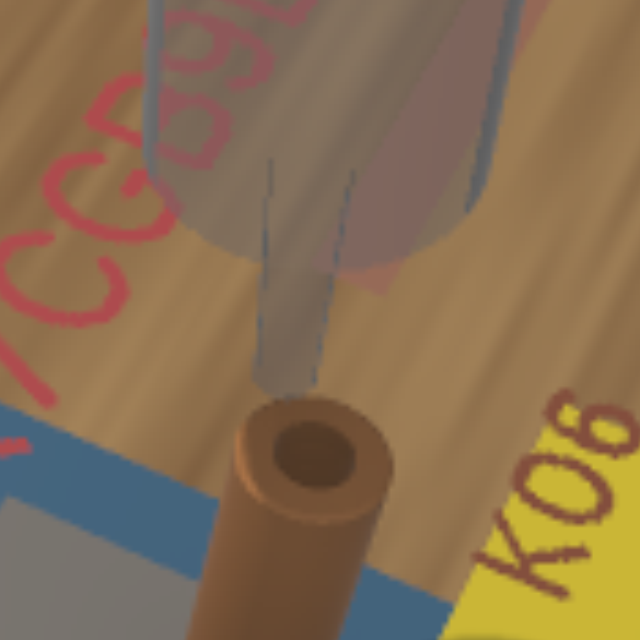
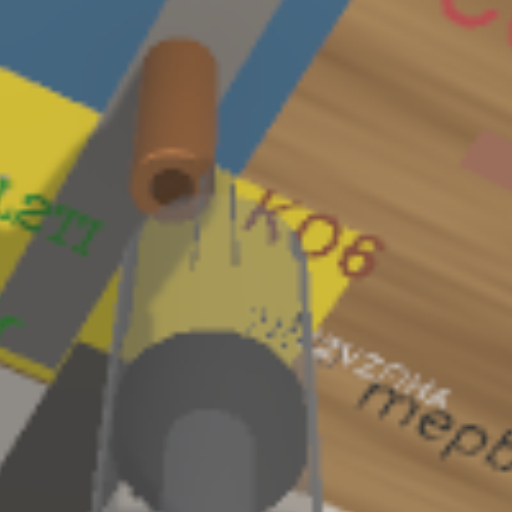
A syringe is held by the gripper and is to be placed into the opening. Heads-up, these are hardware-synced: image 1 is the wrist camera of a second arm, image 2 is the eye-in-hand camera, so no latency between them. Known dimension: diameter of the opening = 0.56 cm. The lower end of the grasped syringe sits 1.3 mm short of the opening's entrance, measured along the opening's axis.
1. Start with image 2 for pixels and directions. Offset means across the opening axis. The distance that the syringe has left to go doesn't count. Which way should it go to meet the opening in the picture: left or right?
Left
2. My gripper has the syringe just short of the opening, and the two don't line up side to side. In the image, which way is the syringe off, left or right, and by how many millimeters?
Right, 5.5 mm
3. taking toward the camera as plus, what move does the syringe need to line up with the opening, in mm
-1.9 mm
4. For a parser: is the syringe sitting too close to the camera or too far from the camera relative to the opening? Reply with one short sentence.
It is too close to the camera.
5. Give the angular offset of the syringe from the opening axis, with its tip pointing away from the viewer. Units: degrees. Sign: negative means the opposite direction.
5
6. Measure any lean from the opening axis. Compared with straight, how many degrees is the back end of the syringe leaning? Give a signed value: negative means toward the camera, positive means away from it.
-5°
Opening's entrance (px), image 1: (314, 455)
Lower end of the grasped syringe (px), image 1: (285, 376)
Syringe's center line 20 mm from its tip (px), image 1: (309, 179)
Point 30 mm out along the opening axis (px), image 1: (403, 152)
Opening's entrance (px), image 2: (171, 188)
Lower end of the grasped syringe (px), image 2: (217, 182)
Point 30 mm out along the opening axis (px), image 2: (162, 331)
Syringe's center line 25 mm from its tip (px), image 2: (214, 283)
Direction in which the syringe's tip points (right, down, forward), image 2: [0.04, -0.48, 0.87]
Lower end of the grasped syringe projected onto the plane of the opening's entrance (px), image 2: (217, 176)
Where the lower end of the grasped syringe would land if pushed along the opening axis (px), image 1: (282, 388)
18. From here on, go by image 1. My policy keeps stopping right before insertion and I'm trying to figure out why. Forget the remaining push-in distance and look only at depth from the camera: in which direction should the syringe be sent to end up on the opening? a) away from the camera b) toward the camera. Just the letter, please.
b
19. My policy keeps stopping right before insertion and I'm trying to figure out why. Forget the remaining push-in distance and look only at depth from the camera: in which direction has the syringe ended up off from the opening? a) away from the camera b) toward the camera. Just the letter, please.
a
